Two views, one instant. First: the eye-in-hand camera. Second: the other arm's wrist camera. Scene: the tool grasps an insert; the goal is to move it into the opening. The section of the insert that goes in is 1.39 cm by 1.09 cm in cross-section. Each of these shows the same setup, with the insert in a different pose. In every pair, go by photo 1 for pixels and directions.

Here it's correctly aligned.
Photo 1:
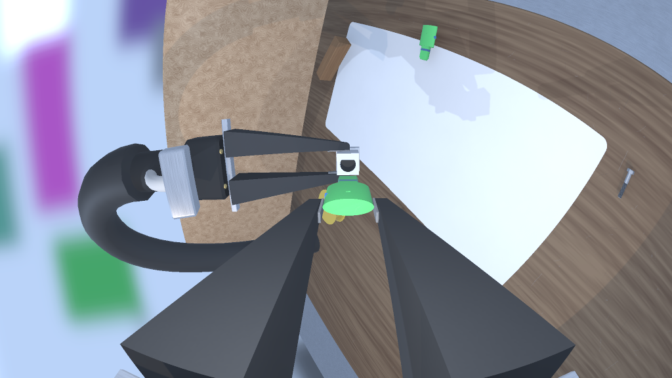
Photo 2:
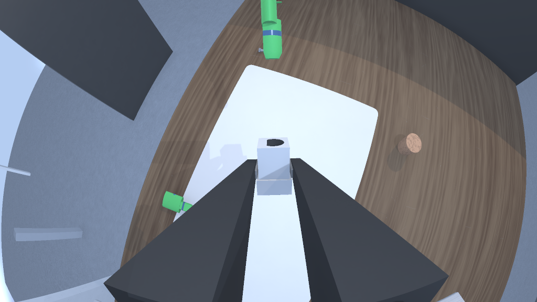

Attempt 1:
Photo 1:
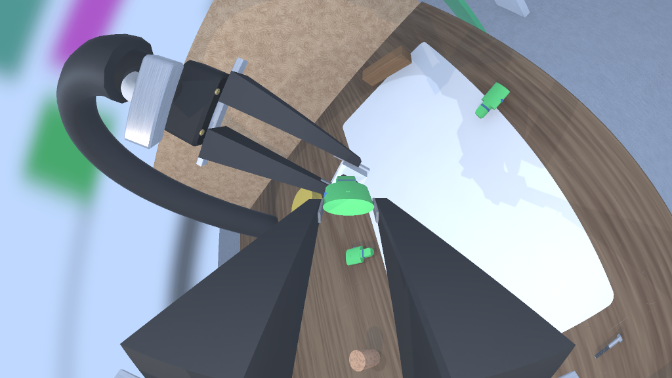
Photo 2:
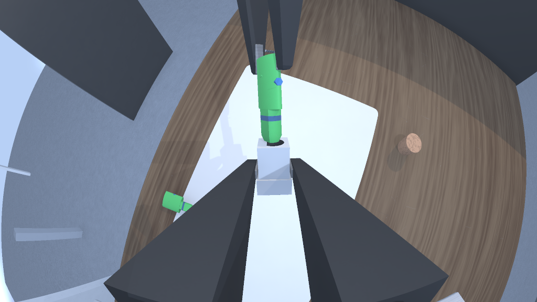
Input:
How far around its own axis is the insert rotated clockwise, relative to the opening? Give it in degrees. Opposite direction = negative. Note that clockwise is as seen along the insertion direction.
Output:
-27
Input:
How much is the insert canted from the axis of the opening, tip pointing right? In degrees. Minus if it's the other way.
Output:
-6
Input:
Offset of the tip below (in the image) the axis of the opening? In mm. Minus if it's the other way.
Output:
-2.3
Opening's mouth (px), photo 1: [348, 182]
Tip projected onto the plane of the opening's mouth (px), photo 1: [345, 179]

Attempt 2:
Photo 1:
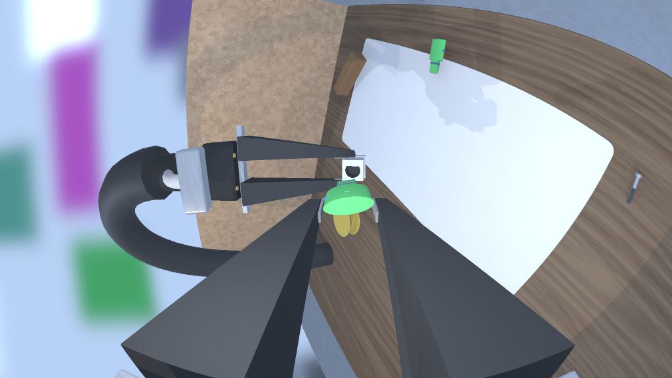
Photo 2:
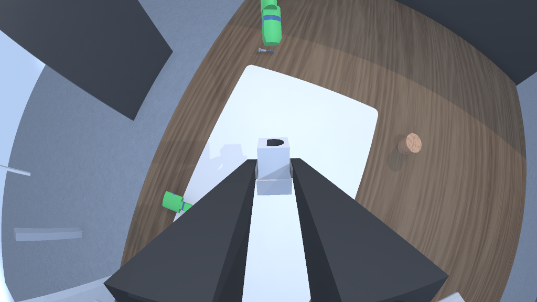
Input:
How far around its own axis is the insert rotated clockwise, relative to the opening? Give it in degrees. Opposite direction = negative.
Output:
-8
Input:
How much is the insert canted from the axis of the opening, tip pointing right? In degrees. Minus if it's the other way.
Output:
-6
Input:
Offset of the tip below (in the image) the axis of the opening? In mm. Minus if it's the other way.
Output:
0.1
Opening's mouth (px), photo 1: [352, 170]
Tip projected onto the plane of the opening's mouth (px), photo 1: [352, 170]

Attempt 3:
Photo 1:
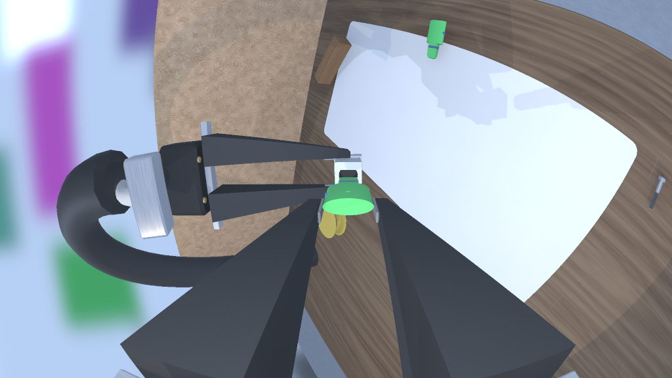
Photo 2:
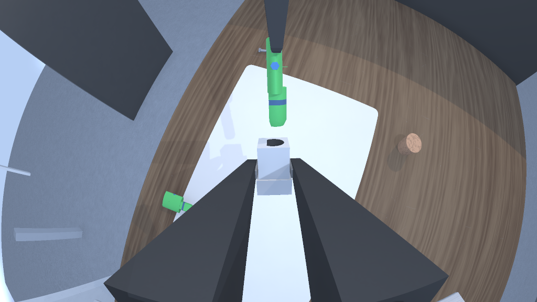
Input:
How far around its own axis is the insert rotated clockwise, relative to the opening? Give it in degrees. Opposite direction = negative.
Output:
0
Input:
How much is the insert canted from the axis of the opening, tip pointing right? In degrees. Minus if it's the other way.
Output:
0
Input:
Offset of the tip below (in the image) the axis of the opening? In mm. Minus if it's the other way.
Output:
1.9
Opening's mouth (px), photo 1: [348, 175]
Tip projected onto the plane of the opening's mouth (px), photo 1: [348, 177]

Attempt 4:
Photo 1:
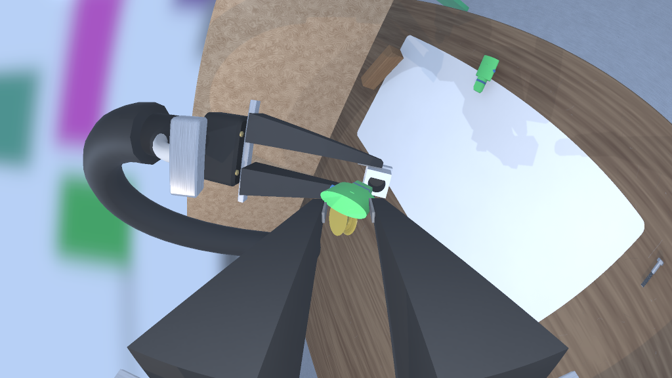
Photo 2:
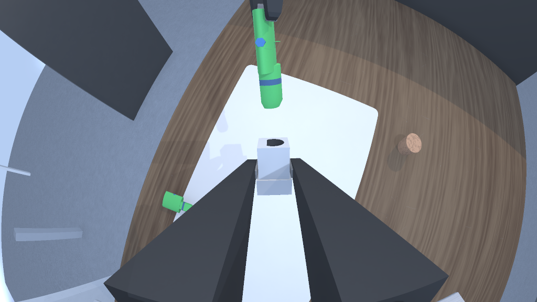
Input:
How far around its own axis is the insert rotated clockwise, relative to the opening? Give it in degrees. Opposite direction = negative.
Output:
10
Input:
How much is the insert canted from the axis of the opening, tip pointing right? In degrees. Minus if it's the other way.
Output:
8
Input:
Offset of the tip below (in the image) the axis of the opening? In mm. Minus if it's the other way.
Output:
-2.7
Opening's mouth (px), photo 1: [376, 183]
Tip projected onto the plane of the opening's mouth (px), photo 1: [365, 180]

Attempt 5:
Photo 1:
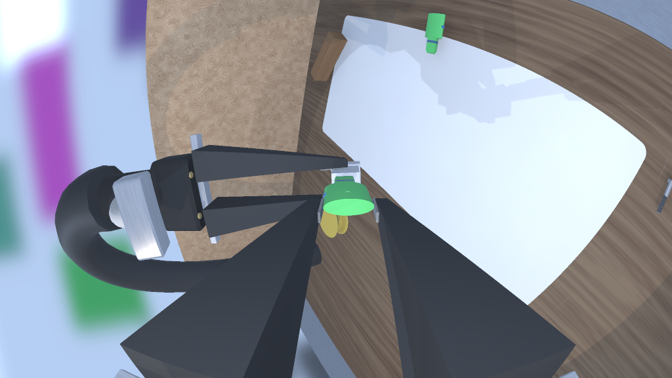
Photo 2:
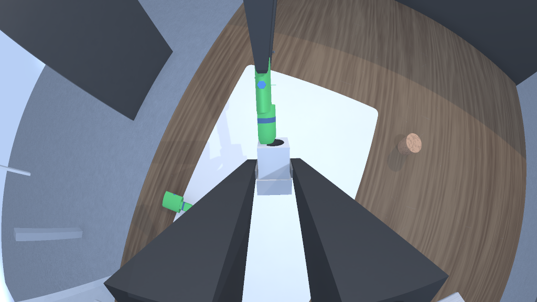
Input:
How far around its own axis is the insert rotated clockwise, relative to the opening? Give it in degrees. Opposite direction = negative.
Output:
2
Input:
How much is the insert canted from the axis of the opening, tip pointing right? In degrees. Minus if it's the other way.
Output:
-3
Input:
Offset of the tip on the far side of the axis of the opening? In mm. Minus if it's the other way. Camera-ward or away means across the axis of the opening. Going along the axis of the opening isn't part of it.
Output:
-4.8
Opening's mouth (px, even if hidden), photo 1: [346, 186]
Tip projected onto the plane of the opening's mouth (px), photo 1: [344, 179]
